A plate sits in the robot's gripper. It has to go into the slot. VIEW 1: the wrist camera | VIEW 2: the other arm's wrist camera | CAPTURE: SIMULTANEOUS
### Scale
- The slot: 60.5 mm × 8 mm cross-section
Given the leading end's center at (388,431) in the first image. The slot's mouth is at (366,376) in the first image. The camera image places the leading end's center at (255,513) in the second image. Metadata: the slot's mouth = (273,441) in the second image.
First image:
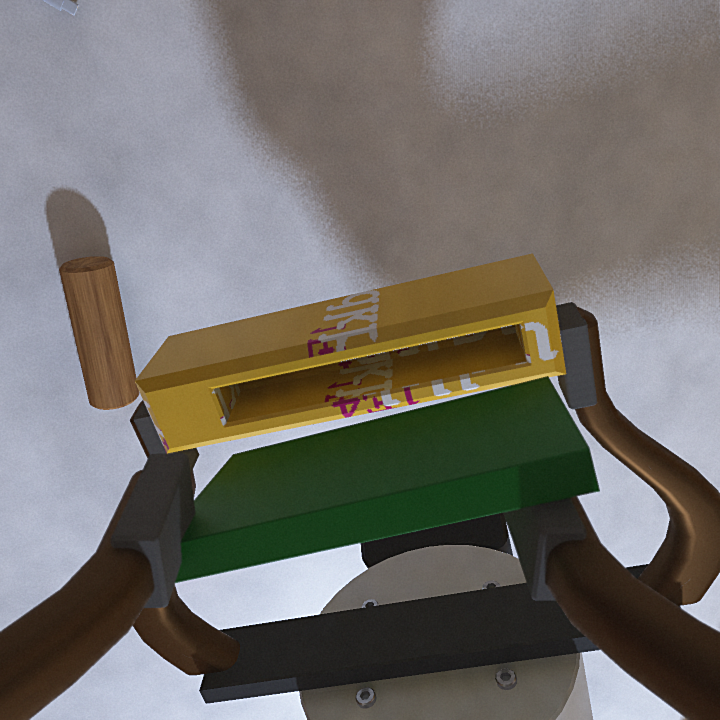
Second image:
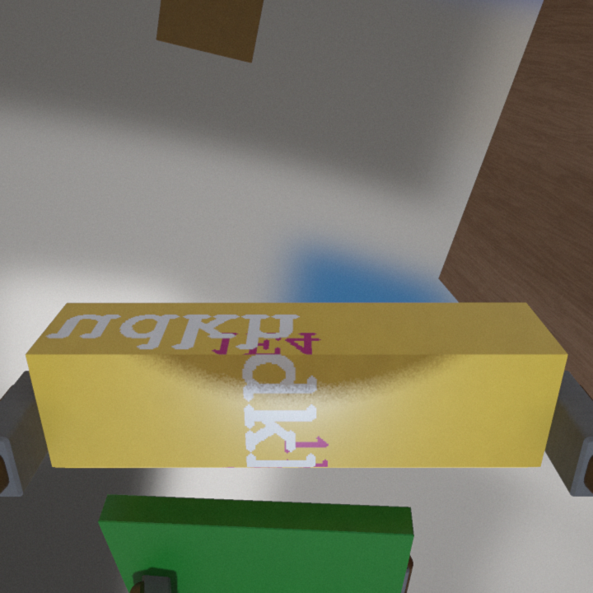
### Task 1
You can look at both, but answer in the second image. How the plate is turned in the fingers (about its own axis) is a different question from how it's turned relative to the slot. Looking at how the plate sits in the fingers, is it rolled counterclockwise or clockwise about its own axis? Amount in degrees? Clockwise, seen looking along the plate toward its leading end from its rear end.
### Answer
Counterclockwise, 16°
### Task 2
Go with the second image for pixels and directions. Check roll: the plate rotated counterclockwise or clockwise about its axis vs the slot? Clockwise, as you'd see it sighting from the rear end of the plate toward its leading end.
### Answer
Counterclockwise
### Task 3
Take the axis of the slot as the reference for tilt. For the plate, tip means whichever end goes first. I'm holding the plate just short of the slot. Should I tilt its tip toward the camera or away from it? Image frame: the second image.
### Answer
Away from the camera.
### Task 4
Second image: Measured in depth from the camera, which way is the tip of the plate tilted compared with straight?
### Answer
Toward the camera
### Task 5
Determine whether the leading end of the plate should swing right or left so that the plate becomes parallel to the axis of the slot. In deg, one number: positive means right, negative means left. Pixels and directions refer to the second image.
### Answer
2
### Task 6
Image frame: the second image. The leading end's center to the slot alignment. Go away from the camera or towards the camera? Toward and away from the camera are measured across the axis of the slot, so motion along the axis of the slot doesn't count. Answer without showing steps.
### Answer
Away
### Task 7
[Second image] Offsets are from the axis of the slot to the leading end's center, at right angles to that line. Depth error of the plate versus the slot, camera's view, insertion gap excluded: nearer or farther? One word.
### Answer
nearer
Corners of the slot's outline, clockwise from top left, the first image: (212,390), (520,324), (527,363), (225,424)
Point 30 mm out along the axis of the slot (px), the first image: (357,465)
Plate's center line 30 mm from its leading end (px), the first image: (370,501)
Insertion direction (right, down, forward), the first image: [0.06, -0.43, 0.90]
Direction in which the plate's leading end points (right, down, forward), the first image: [0.12, -0.22, 0.97]
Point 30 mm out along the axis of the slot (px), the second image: (275,554)
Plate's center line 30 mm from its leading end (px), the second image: (263,586)
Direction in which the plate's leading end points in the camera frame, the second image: [-0.01, -0.78, -0.63]
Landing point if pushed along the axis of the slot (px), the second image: (253,462)
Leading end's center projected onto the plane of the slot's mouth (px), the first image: (389,397)
